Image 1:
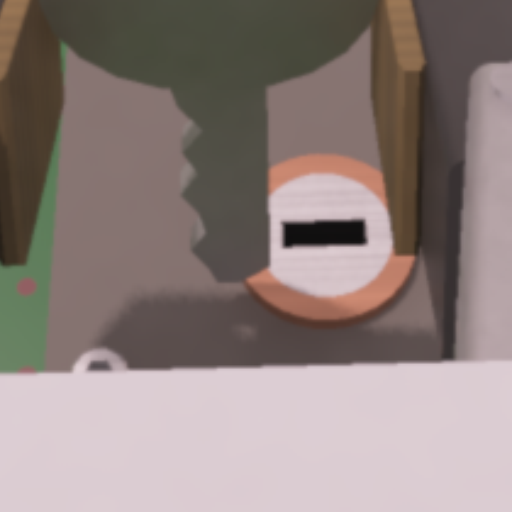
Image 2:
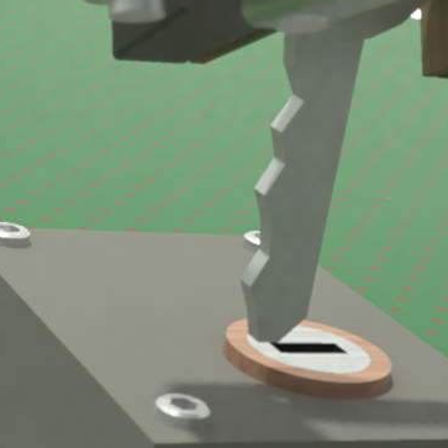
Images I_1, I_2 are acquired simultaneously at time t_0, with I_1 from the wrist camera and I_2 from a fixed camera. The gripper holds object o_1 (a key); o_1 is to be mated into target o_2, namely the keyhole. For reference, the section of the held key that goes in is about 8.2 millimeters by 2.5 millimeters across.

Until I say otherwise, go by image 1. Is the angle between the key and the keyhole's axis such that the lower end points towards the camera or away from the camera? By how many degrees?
0°

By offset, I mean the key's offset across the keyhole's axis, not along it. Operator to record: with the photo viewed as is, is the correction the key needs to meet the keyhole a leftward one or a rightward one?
Rightward

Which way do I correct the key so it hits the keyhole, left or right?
right

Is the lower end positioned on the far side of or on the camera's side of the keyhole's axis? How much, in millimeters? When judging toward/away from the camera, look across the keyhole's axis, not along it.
Camera's side, 6.4 mm

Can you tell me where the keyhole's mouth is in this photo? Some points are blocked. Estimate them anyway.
[324, 233]

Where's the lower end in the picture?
[229, 270]

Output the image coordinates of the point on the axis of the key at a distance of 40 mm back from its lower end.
[213, 26]

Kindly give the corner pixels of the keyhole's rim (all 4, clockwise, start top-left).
[280, 221], [365, 218], [368, 245], [282, 248]

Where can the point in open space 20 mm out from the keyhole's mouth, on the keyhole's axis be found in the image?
[331, 126]

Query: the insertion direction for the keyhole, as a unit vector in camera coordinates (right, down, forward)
[-0.02, 0.67, 0.74]

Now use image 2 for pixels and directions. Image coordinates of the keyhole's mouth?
[308, 348]

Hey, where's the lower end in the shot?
[263, 337]

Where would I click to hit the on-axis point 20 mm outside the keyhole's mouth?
[345, 183]

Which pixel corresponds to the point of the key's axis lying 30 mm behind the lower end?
[315, 71]

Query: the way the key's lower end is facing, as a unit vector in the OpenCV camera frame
[-0.13, 0.93, 0.34]

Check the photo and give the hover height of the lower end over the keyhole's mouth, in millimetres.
3.7 mm

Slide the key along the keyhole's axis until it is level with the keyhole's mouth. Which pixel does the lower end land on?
[256, 368]

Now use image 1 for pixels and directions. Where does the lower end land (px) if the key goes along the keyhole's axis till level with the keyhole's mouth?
[230, 288]
